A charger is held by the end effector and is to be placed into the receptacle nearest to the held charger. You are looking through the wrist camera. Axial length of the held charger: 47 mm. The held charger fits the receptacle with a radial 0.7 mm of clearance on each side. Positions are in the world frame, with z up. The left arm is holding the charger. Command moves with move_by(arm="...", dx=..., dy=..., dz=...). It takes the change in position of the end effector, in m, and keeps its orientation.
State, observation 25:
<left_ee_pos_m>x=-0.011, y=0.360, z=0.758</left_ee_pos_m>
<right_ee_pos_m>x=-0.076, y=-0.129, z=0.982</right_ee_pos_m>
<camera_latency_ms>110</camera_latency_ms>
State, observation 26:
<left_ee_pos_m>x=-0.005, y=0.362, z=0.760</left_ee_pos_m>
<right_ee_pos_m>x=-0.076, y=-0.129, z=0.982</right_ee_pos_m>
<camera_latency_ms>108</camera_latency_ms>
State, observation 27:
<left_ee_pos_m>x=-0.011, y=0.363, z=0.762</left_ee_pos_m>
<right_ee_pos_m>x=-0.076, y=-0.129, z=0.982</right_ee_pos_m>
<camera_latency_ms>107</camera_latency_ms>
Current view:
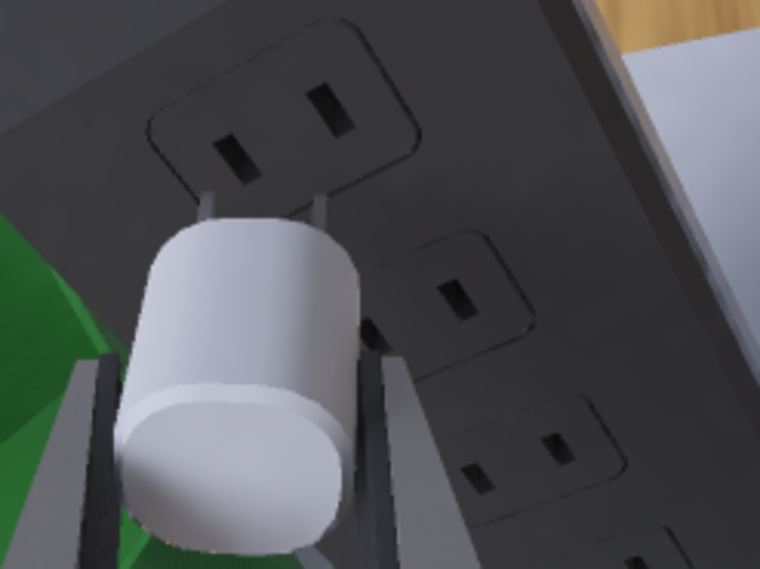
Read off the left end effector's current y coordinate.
0.363
